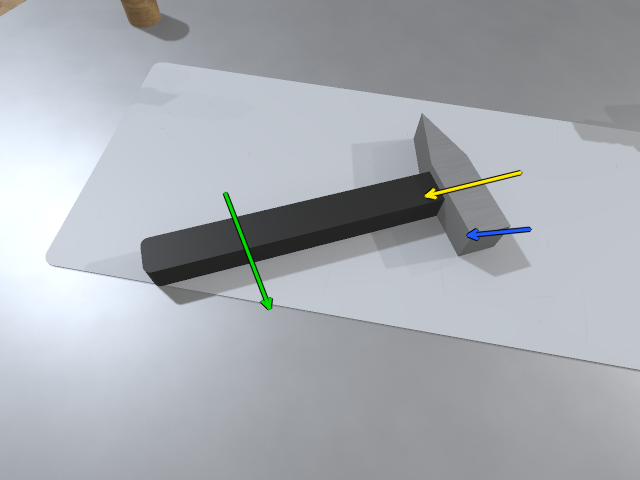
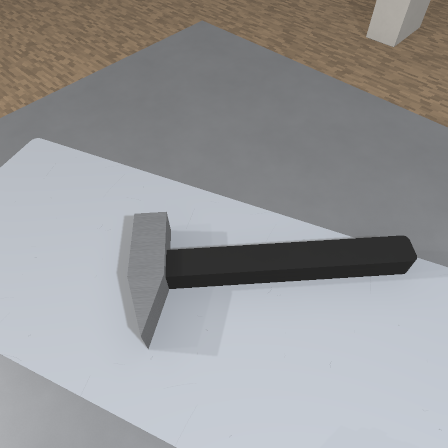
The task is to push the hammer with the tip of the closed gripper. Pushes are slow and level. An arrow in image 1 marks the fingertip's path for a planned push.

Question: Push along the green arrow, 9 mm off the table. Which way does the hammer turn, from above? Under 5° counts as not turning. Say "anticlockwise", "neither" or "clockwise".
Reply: anticlockwise
